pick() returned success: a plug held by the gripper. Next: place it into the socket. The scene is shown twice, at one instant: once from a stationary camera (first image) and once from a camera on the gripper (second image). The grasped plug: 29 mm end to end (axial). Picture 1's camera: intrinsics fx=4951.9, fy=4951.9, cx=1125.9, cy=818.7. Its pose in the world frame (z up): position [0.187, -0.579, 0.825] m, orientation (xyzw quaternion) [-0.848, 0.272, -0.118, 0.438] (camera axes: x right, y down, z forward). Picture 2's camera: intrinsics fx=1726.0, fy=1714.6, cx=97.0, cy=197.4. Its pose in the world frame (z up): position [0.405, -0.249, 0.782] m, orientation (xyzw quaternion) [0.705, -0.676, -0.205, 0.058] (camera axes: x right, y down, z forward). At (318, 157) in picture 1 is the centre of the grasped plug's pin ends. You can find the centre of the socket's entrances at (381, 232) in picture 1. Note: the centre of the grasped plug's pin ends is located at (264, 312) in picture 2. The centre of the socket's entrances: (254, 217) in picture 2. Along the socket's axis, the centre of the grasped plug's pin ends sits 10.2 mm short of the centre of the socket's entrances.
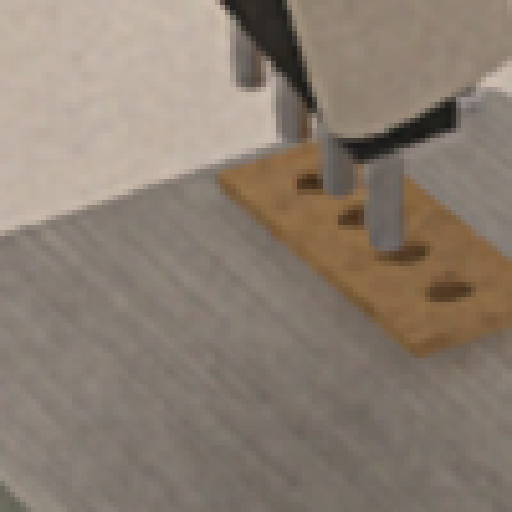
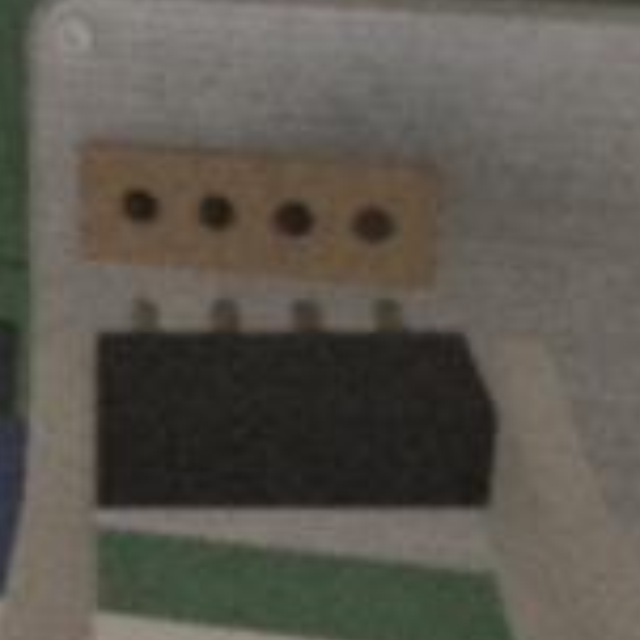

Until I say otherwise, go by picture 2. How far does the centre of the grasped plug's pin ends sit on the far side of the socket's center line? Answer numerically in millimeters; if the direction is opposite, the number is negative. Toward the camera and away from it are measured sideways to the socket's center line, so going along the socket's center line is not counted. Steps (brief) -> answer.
Picture 2: leading end at (264, 312), socket at (254, 217)
Picture 1: leading end at (318, 157), socket at (381, 232)
Let g be the gap along the axis, d the offset away from picture 2's camera, and s the offset to the right in picture 2
s ≈ 3.9 mm
In picture 2 it looks 8.5 mm out along the axis: 0.39 g + 0.92 d - 0.03 s = 8.5
In picture 1 it looks 6.7 mm out along the axis: 0.88 g - 0.08 d - 0.47 s = 6.7
Solving: g = 10.2 mm, d = 5.1 mm
So: 5.1
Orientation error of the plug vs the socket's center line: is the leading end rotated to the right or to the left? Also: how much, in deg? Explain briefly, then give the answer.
Leading end at (264, 312)
20 mm back along its center line: (285, 412)
If it were straight, that would be at (236, 407)
The difference has a component of 47.9 px to the right
At about 11.51 px/mm, that's 47.9 / 11.51 = 4.2 mm
Its rear end leans asin(4.2 / 20) = 12° that way, so its leading end points to the left
So: 12° left
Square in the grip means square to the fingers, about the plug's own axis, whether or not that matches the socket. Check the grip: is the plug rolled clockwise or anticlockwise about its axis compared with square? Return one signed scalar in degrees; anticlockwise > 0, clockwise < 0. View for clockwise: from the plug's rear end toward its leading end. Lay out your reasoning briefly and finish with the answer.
Across its leading end, its midline runs from (128, 312) to (401, 312)
Square in the fingers, that would run from (128, 312) to (401, 312)
So it's rolled about 0°
So: 0
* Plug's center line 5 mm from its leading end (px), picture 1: (315, 110)
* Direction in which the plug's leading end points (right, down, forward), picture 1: [-0.07, 0.69, 0.72]
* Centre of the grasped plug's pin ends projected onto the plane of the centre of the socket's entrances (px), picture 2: (276, 271)
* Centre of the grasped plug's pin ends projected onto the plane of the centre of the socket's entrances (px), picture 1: (334, 264)
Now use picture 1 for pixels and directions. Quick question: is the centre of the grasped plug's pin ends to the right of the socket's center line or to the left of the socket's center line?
Left
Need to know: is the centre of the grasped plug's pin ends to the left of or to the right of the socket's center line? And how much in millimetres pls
4.3 mm left
